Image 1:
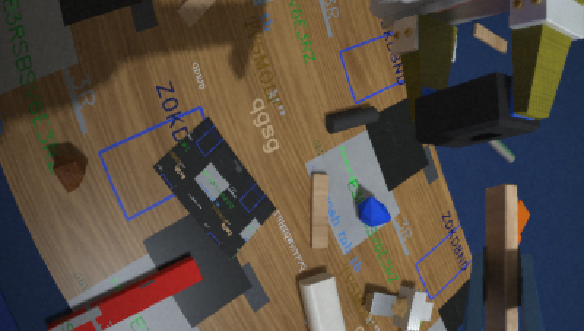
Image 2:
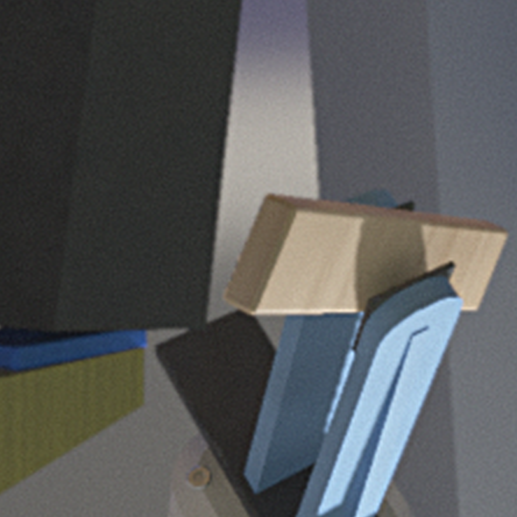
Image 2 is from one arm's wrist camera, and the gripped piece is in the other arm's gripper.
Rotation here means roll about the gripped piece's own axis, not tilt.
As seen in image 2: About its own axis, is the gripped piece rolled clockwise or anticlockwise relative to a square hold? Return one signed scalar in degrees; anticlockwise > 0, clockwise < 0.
29
